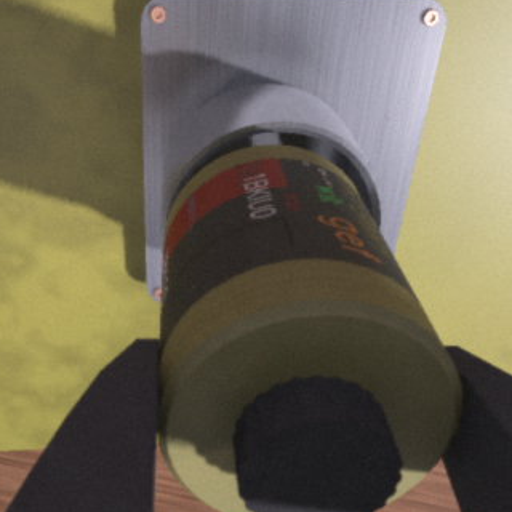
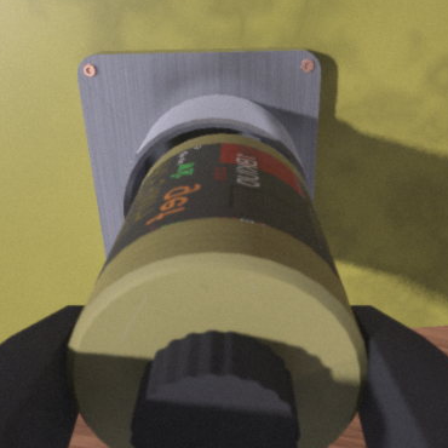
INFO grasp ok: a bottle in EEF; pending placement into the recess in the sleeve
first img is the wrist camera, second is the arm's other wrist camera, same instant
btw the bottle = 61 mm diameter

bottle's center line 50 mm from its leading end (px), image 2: (220, 297)
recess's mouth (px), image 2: (216, 215)
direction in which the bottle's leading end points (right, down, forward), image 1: [0.00, -0.59, 0.81]
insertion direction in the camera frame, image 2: [0.00, -0.47, 0.88]
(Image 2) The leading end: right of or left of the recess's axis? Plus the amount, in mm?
right, 2.8 mm
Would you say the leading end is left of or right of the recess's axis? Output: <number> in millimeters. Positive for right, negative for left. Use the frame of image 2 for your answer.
2.8
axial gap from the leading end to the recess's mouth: 3.9 mm
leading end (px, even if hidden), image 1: (263, 241)
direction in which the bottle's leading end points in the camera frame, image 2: [0.00, -0.47, 0.88]
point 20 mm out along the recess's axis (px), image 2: (214, 240)
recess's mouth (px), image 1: (272, 235)
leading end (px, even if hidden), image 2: (224, 218)
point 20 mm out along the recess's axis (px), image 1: (280, 266)
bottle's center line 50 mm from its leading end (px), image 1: (285, 336)
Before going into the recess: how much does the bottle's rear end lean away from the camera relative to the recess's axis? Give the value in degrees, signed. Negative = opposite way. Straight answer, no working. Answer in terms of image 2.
0
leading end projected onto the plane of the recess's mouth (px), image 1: (262, 236)
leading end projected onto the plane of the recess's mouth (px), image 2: (224, 214)
